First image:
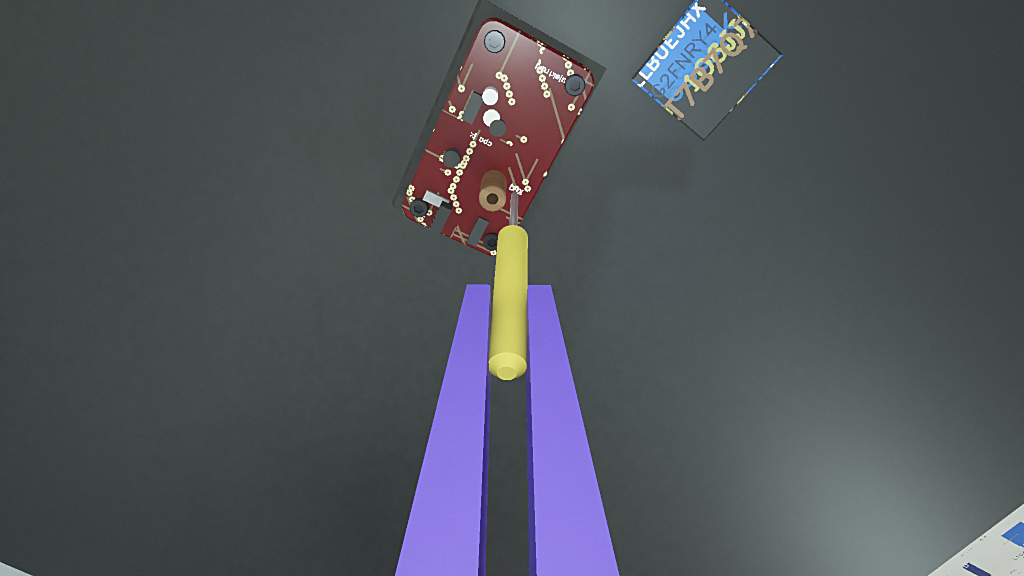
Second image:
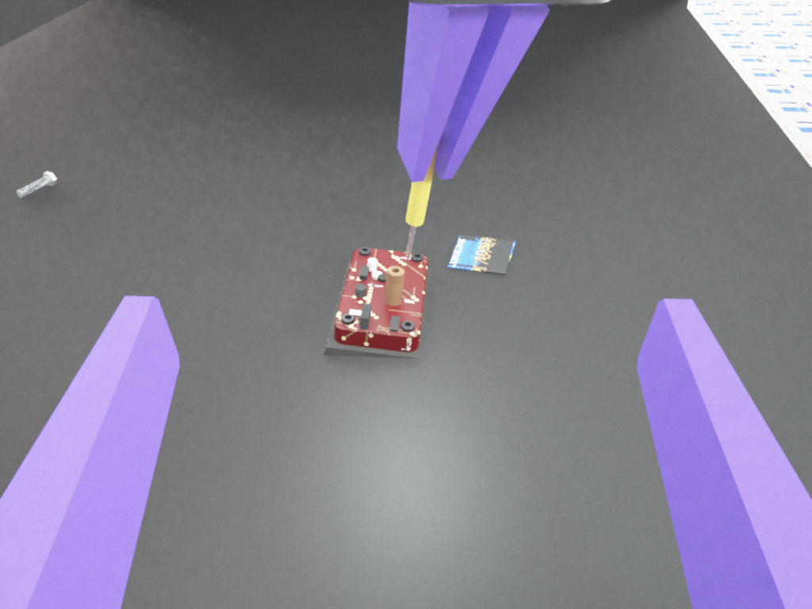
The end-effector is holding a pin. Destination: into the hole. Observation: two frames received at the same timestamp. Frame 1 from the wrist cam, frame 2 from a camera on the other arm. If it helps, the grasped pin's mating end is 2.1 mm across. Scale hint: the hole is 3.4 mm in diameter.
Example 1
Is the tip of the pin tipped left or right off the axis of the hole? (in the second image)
Left
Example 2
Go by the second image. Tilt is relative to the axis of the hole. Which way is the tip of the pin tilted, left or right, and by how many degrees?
Left, 3 degrees
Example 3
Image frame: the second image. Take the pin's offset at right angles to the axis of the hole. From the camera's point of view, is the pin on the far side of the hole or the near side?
The far side
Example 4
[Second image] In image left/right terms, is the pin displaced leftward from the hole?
No
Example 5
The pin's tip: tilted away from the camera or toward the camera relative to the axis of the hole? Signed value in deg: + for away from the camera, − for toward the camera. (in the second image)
+11
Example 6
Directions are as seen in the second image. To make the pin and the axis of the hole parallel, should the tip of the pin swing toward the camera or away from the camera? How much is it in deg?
11° toward
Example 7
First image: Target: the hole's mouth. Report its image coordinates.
(492, 198)
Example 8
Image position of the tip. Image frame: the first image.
(515, 190)
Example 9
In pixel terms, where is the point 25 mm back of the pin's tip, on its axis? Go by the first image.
(512, 240)
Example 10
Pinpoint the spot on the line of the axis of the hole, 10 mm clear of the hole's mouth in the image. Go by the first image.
(491, 210)
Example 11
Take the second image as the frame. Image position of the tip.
(407, 260)
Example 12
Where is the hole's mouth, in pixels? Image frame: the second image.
(395, 270)
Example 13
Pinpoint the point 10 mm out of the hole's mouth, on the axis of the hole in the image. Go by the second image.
(397, 250)
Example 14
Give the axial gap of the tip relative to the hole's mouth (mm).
1.8
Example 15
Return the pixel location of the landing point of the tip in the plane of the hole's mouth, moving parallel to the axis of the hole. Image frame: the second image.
(406, 264)
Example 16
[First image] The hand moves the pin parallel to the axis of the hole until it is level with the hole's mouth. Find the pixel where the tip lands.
(514, 188)
